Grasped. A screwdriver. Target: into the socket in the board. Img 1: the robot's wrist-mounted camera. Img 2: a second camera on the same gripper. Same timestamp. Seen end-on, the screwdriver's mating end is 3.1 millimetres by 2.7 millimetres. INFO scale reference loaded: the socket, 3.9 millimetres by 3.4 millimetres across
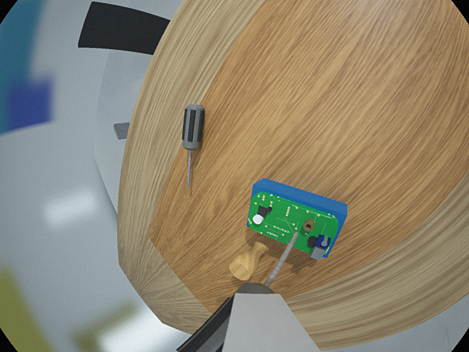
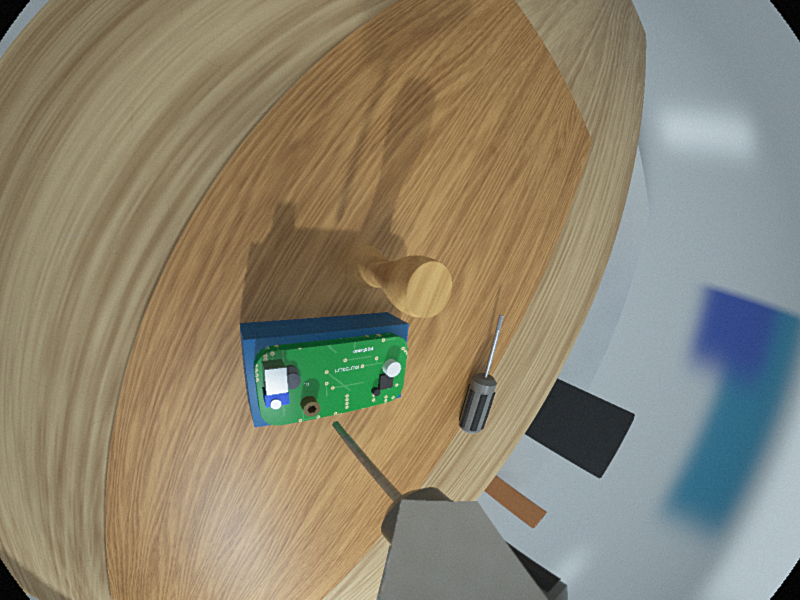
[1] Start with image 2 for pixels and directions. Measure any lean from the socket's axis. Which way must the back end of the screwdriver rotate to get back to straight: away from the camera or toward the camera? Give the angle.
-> Away from the camera, 4°
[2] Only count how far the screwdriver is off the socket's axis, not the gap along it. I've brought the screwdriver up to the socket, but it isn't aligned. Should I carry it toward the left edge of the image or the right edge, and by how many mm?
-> The left edge, 4.7 mm
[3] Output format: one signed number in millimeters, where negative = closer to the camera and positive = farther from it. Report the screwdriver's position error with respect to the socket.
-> 2.0
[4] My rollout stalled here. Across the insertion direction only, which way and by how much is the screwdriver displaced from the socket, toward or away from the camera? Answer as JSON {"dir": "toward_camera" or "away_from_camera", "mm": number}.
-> {"dir": "away_from_camera", "mm": 2.0}
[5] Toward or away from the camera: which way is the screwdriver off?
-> Away from the camera
